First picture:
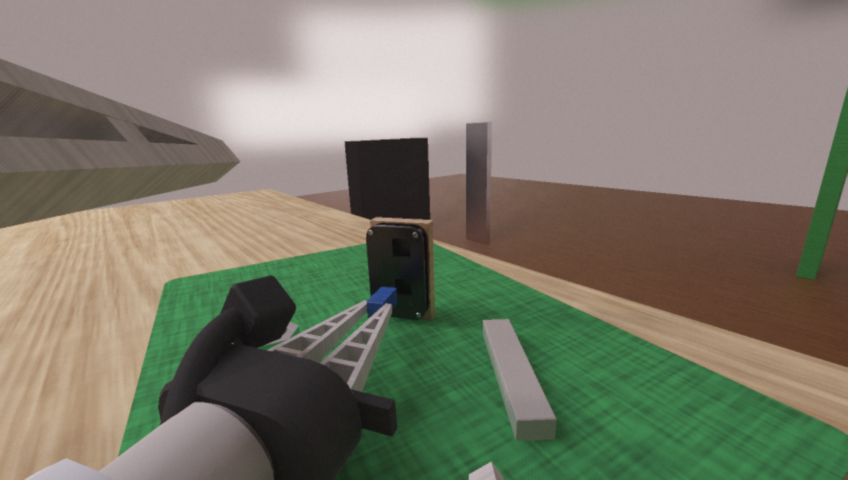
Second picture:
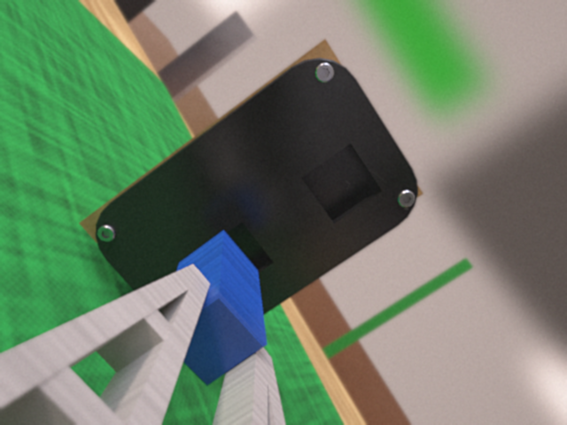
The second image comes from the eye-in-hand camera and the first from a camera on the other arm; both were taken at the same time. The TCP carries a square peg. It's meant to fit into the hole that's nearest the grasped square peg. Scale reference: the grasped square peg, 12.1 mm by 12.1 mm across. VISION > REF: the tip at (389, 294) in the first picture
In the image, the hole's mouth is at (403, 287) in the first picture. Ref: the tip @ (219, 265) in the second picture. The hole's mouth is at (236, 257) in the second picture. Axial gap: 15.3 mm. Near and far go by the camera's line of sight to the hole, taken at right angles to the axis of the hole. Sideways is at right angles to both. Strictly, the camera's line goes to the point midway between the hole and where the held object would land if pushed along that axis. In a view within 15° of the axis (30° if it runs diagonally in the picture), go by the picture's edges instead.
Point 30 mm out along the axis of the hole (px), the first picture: (387, 304)
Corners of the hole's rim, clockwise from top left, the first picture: (394, 278), (411, 280), (411, 296), (395, 294)
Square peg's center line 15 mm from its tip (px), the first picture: (382, 302)
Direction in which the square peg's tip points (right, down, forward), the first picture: [0.26, -0.24, 0.93]
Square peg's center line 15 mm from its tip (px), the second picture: (216, 299)
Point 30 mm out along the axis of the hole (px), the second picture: (224, 316)
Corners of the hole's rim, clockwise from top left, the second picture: (199, 252), (242, 221), (273, 262), (231, 291)
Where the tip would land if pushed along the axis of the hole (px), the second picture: (226, 242)
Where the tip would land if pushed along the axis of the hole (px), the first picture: (397, 286)

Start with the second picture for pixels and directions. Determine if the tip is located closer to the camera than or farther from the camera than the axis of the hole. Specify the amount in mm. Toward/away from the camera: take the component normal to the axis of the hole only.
3.3 mm closer

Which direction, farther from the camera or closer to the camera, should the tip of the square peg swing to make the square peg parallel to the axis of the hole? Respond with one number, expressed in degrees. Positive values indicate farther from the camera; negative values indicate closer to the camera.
+1

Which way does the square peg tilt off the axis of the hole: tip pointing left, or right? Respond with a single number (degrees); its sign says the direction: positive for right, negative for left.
-5

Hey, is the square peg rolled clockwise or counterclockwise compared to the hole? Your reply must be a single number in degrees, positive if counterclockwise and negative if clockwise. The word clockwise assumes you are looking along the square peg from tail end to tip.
+1

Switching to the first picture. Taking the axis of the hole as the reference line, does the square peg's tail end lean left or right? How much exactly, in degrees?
1° right

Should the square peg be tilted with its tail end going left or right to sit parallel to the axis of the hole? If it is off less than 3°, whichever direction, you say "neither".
neither

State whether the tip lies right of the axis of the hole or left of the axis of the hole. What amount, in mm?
3.8 mm left
